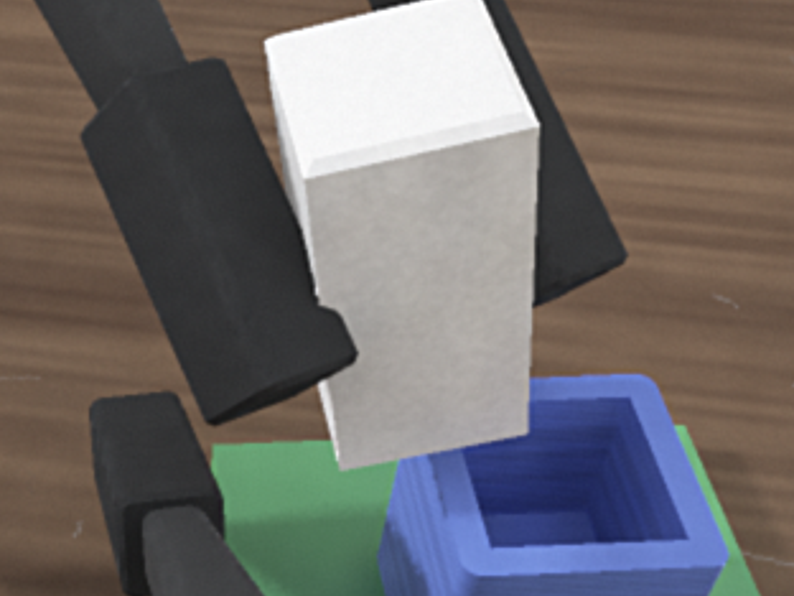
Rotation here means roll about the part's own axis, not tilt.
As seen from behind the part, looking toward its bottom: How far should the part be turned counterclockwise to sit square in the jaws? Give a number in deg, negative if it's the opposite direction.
30

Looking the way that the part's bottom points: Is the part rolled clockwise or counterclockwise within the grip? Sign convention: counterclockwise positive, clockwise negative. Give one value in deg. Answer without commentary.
-30
